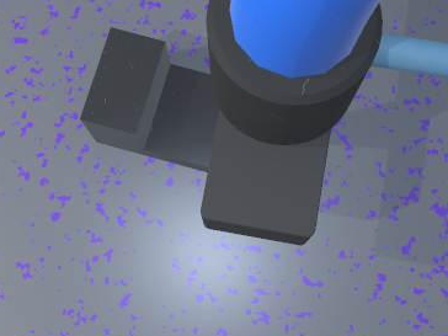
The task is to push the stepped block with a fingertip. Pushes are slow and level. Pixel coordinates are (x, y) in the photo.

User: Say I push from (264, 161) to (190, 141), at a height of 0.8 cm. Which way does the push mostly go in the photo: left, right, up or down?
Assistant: left

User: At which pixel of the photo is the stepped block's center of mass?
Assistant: (149, 102)

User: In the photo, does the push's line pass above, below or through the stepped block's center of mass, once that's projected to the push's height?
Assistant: Below it

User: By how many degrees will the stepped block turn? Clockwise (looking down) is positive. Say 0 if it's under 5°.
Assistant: 6
